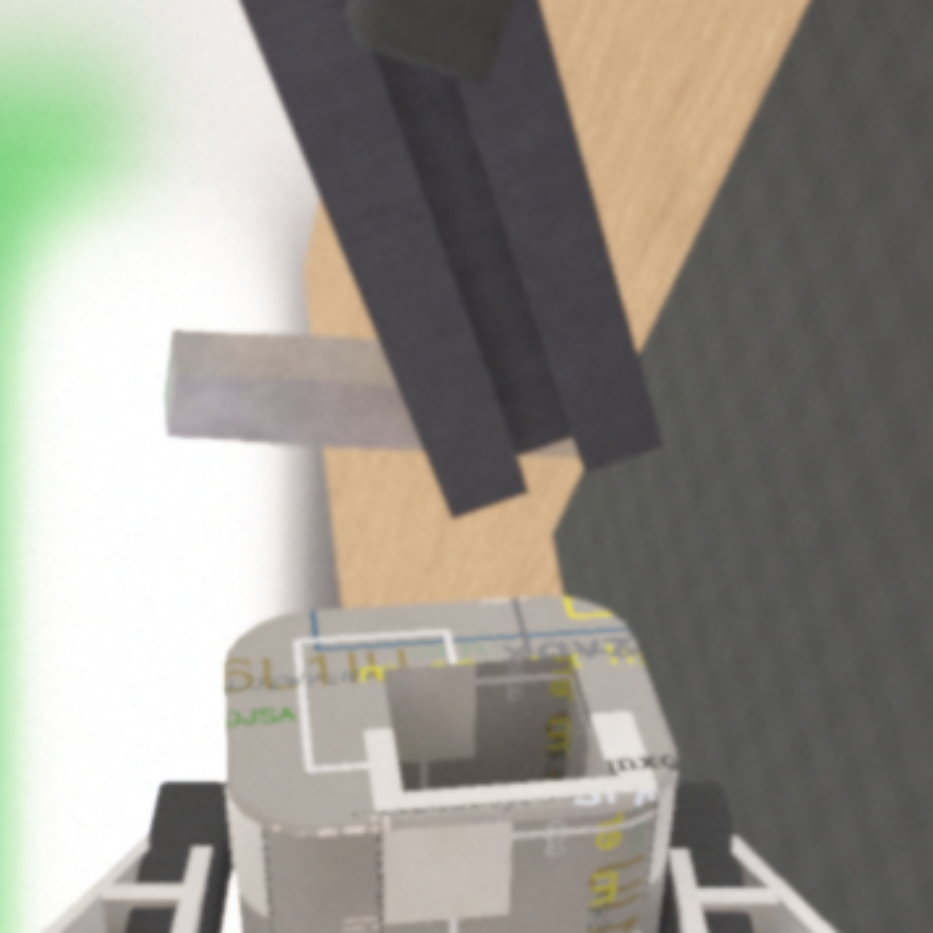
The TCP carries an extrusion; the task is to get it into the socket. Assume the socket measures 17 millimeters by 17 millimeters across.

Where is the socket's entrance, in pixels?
[491, 720]

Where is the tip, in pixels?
[536, 420]

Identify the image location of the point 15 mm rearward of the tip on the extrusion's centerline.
[474, 239]

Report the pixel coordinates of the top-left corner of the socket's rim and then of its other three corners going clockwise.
[382, 668], [571, 655], [610, 777], [402, 792]

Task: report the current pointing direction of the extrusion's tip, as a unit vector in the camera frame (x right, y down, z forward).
[0.31, 0.65, 0.70]

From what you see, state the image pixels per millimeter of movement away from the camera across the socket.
7.2

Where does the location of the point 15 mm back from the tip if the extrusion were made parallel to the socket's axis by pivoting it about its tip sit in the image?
[546, 212]

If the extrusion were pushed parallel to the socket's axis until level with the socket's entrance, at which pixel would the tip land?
[520, 760]

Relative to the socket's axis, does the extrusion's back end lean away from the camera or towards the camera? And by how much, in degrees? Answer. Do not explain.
10° towards

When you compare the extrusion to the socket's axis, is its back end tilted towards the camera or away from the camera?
Towards

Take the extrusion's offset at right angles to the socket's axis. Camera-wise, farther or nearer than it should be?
Nearer

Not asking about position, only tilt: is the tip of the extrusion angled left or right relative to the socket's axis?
Right

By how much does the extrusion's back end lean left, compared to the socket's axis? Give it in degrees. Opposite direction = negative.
18

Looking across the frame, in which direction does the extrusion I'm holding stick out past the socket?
To the right.

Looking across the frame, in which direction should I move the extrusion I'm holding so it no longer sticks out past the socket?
To the left.
